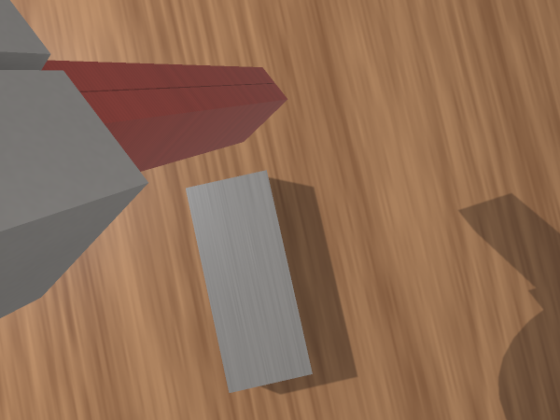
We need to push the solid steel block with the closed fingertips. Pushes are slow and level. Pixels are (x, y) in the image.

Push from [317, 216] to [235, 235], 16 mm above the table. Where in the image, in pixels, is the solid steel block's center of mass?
[249, 277]

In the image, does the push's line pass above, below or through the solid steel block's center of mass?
Above it

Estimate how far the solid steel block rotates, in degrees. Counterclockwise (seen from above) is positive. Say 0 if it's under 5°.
34
